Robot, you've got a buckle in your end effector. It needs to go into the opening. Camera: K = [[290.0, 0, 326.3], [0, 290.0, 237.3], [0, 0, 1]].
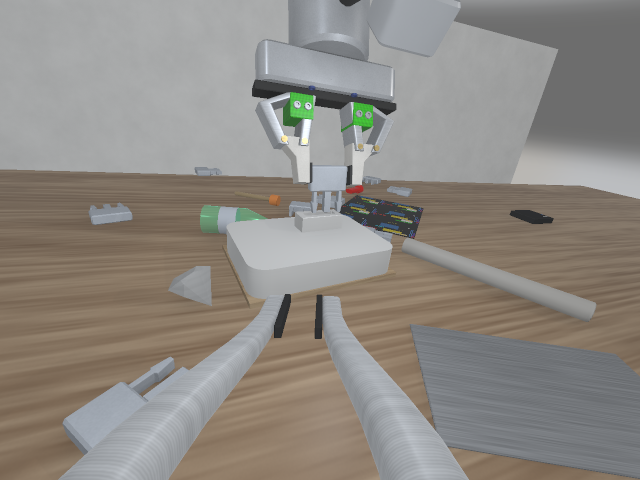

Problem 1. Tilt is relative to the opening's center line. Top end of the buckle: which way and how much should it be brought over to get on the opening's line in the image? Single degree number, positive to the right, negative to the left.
2.4°

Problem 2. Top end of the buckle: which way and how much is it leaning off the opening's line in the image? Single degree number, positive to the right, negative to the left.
-2.4°

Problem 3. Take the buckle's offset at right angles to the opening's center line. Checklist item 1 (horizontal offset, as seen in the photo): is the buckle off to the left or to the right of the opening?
Right

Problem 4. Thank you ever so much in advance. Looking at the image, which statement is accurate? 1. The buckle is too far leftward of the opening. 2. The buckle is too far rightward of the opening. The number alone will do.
2
